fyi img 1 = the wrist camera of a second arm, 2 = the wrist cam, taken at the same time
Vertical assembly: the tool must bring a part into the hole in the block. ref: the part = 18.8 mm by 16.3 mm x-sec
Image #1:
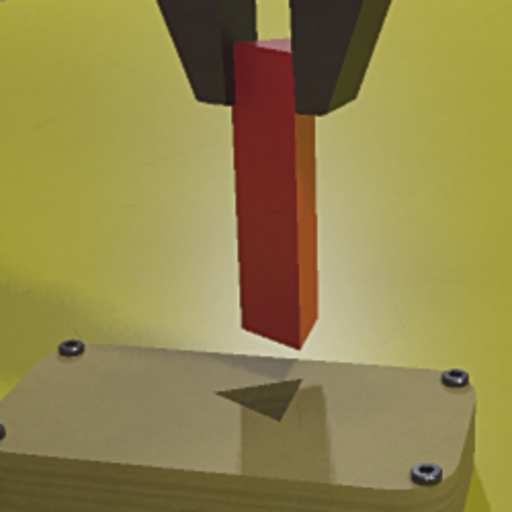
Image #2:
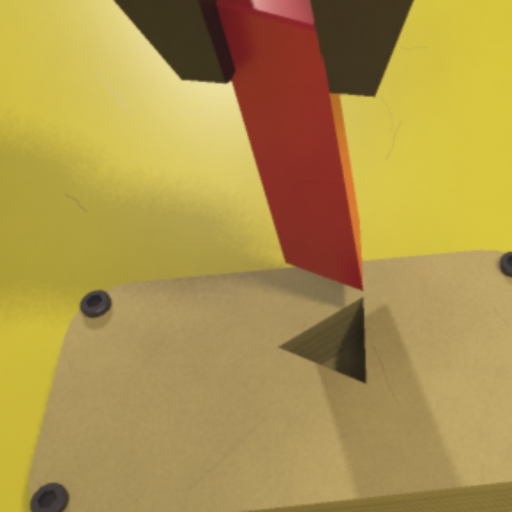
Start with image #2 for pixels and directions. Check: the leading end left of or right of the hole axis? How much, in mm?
right, 4.1 mm
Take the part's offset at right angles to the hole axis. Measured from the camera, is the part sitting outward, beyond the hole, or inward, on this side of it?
Outward
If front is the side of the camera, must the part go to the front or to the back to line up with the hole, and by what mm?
To the front, 14.5 mm.
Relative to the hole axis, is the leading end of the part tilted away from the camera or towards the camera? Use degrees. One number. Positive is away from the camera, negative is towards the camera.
0
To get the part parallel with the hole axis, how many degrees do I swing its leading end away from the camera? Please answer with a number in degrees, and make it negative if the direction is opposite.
0
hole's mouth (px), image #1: (265, 397)
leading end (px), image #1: (286, 334)
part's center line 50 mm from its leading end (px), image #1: (280, 120)
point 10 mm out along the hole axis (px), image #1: (263, 356)
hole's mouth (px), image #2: (335, 341)
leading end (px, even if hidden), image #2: (336, 259)
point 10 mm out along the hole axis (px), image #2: (329, 316)
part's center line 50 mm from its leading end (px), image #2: (299, 79)
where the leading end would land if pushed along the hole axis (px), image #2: (341, 282)
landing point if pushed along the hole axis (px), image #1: (288, 368)
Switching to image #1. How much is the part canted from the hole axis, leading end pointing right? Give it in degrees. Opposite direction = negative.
-1
